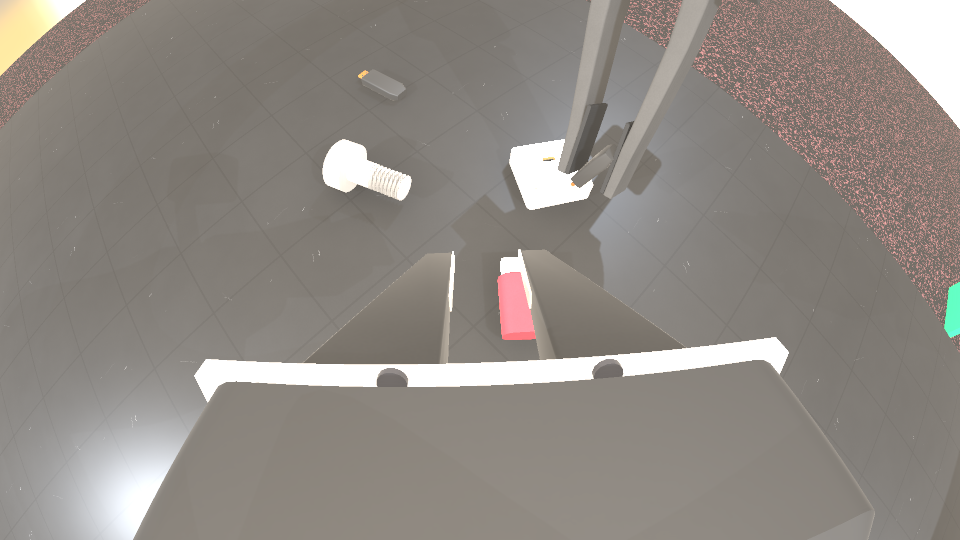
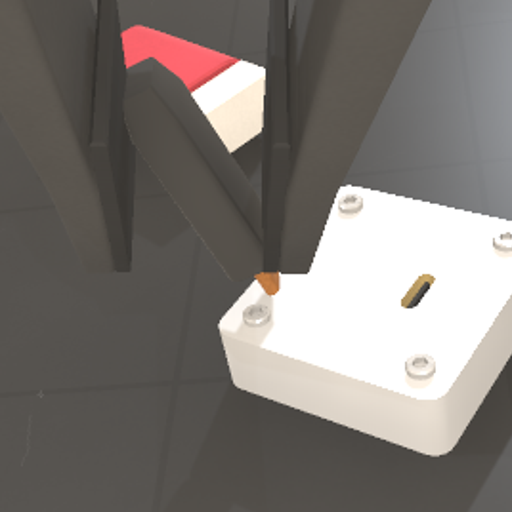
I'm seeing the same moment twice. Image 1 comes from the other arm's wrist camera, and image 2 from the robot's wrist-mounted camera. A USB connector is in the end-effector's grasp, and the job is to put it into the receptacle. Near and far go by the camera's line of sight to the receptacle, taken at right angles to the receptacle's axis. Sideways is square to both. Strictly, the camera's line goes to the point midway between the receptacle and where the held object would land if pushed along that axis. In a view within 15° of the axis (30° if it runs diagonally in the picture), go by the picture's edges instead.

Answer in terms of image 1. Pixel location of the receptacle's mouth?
(548, 159)
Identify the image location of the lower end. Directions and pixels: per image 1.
(575, 182)
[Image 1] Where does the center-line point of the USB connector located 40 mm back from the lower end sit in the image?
(609, 154)
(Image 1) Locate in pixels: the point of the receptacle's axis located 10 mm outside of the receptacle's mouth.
(551, 149)
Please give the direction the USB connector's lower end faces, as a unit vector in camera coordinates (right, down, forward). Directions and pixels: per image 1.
[-0.26, 0.20, 0.94]
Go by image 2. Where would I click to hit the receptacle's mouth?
(417, 291)
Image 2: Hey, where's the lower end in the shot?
(273, 279)
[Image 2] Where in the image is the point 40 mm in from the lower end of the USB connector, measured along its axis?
(148, 96)
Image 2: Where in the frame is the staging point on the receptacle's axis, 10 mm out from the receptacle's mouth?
(411, 243)
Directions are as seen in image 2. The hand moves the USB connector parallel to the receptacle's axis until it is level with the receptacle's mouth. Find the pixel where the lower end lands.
(275, 291)
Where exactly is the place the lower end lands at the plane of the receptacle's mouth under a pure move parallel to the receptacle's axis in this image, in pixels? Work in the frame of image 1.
(574, 184)
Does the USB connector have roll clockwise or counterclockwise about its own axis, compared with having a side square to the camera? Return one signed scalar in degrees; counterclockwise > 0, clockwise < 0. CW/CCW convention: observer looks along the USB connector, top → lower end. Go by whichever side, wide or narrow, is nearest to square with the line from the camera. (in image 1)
7
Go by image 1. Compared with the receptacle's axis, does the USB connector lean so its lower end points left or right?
left
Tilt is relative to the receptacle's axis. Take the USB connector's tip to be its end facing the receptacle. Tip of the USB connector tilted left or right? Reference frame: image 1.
Left
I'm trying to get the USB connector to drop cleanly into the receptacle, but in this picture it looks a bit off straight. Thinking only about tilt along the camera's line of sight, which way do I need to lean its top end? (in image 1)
Away from the camera
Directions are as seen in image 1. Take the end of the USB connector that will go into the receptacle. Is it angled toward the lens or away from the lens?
Away from the lens
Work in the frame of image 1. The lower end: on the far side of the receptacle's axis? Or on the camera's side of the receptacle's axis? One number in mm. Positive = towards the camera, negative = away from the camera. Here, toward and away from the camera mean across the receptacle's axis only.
12.4
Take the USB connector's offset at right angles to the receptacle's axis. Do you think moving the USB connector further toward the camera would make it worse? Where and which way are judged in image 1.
Yes
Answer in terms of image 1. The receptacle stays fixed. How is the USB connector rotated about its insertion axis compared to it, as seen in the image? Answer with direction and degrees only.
counterclockwise 34 degrees
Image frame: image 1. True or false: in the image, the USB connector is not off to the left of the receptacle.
True
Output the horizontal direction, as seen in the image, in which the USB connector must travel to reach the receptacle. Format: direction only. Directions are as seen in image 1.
left
